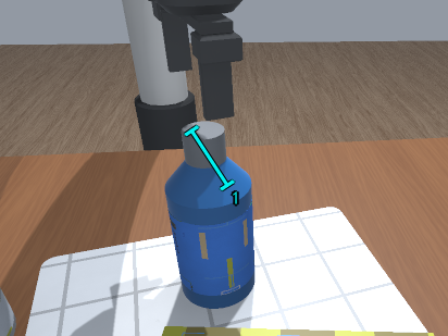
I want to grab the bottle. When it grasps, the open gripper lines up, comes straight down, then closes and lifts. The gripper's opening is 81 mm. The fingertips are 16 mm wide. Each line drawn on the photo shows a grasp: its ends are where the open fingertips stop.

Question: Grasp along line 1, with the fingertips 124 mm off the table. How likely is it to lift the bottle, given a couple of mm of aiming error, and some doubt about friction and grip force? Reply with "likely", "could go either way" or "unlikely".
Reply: likely
